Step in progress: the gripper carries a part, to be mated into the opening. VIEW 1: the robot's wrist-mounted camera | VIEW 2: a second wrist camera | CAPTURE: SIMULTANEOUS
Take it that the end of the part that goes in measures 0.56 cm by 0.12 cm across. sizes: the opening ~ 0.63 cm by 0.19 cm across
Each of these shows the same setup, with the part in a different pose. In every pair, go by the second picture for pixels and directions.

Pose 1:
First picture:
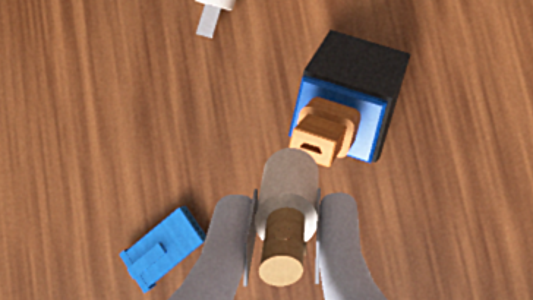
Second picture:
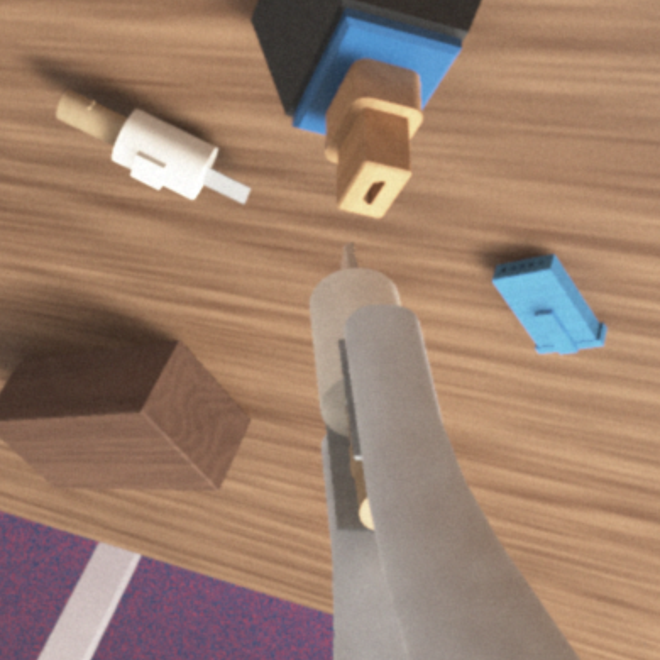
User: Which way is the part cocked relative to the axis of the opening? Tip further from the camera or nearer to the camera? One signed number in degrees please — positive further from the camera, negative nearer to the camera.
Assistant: 16
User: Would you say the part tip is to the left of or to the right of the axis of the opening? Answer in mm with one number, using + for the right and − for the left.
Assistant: -4.0
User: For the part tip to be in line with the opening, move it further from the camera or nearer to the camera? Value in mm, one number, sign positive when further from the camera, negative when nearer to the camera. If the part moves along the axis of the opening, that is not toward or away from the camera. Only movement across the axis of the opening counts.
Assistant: -0.3
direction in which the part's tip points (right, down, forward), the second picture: [0.00, -0.62, 0.78]

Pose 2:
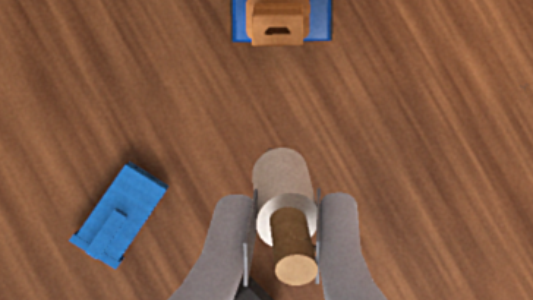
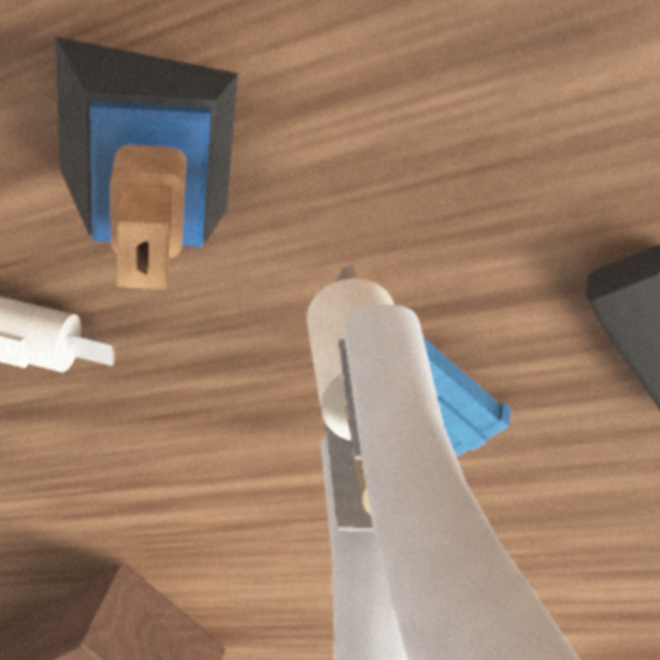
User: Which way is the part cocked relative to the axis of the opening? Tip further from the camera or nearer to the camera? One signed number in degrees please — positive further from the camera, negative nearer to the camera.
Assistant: 5
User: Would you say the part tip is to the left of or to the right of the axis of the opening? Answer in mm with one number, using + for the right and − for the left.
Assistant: 29.9
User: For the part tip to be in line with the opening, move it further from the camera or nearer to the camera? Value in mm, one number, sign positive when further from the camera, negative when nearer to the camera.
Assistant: -3.5
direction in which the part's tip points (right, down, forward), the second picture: [-0.01, -0.50, 0.87]

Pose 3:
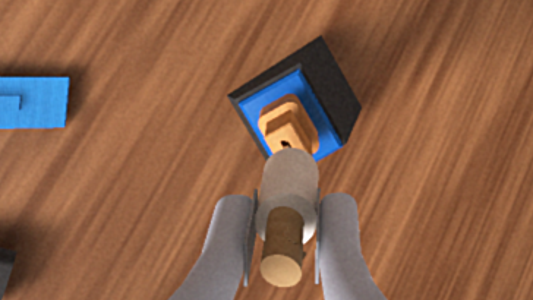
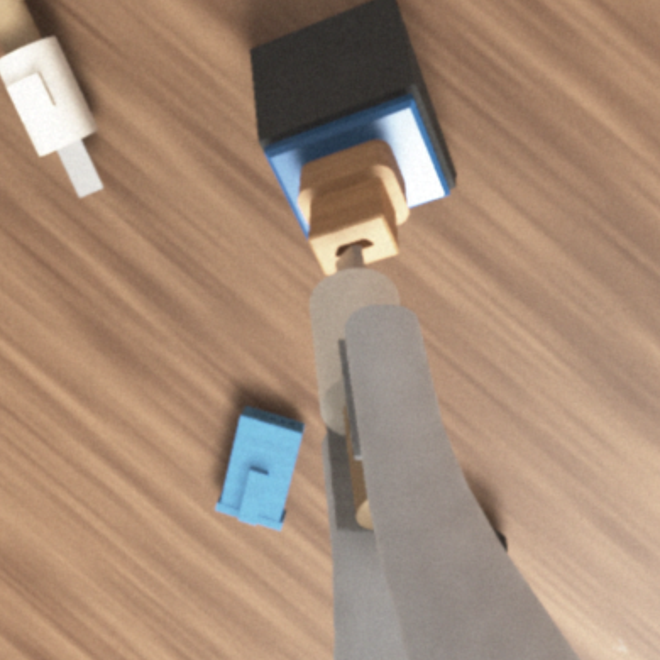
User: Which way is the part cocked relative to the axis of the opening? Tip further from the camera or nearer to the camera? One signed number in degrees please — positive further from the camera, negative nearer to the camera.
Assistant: -4
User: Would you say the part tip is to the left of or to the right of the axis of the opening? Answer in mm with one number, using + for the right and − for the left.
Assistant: -1.0
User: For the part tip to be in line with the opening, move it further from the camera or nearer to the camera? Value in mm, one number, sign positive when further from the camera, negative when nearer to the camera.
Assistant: 1.2
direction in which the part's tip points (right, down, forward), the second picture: [0.00, -0.62, 0.78]

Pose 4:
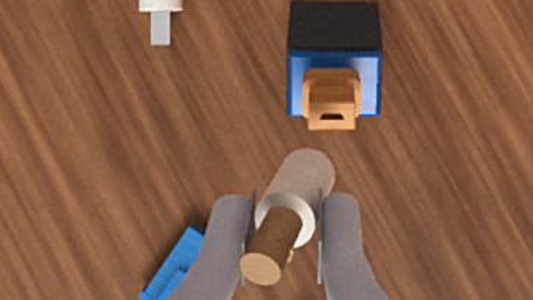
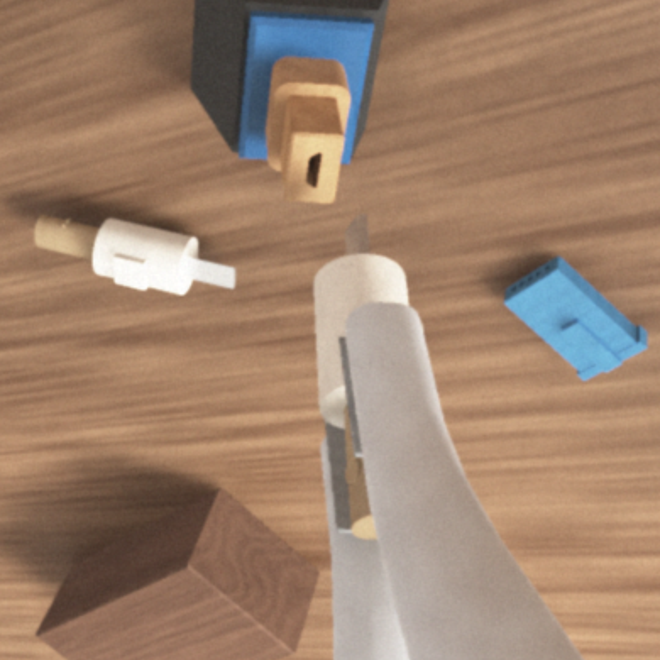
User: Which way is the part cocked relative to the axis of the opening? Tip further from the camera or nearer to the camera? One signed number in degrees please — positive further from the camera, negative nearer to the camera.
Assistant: -12
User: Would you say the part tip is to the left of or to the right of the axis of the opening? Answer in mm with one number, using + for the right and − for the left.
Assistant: 4.6
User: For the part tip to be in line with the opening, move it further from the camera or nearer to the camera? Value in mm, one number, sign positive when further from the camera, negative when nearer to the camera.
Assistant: -4.6
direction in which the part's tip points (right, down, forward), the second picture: [0.02, -0.78, 0.63]

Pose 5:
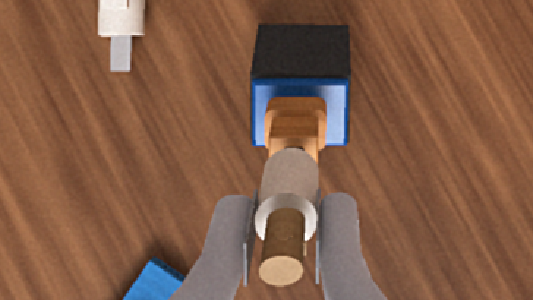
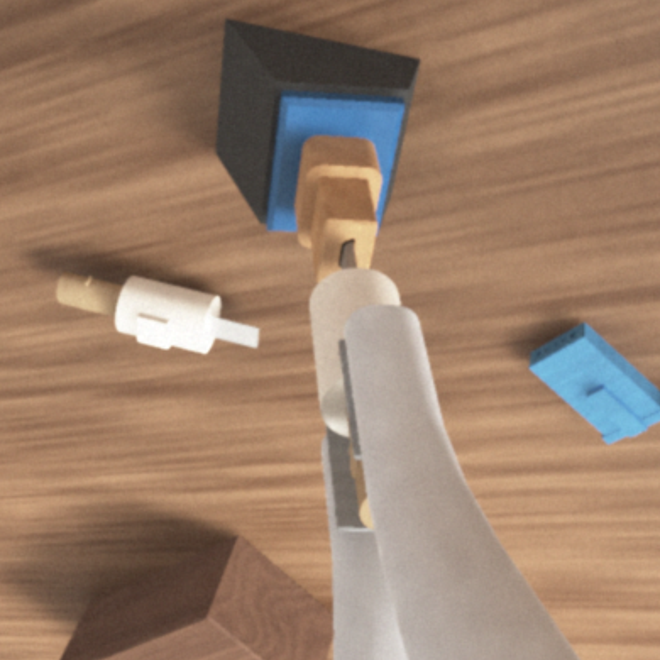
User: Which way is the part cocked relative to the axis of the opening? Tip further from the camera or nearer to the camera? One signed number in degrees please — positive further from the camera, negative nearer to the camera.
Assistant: 0
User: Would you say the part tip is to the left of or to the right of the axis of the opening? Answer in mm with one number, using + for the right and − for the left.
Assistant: 0.0
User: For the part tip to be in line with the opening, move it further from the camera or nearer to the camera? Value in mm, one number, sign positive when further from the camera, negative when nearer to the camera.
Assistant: 0.0
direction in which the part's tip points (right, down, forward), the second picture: [0.00, -0.62, 0.78]
